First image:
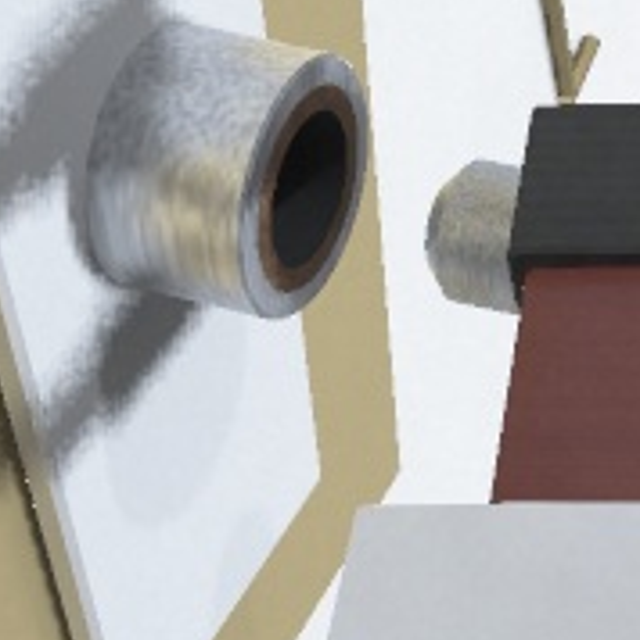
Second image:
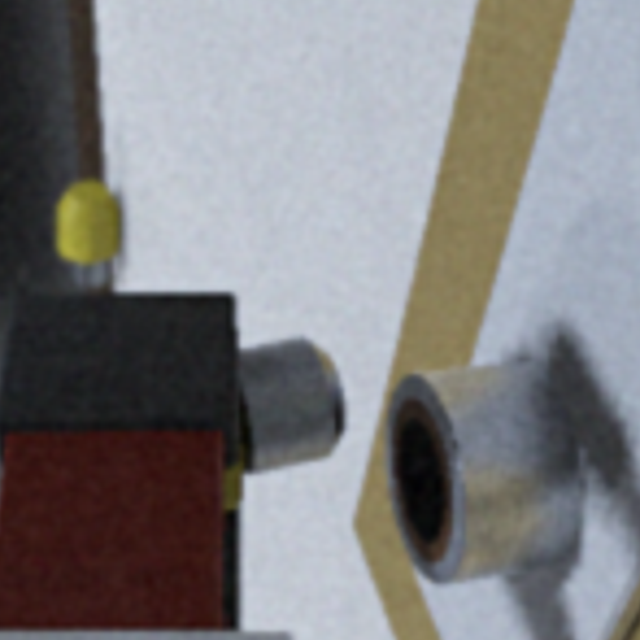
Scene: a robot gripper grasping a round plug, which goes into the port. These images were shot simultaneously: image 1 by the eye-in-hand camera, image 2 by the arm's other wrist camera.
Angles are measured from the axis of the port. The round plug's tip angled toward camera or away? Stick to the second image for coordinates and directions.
toward
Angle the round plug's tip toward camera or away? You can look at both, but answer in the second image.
away
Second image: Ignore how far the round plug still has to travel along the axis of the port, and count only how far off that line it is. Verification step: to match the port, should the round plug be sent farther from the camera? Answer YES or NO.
YES
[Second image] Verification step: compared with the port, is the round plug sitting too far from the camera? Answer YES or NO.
NO
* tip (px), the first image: (448,226)
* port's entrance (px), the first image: (310,188)
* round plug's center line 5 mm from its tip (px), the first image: (494,235)
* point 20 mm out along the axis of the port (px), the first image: (510,236)
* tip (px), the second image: (332,393)
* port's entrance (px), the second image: (421,480)
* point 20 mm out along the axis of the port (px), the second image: (261,504)
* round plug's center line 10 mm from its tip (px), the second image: (250,411)
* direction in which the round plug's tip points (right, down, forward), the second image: [0.96, -0.21, 0.20]
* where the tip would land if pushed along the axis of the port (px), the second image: (410,383)
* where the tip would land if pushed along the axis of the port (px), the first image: (356,205)
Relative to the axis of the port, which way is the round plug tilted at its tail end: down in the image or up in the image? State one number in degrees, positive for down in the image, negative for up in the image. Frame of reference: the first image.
-2
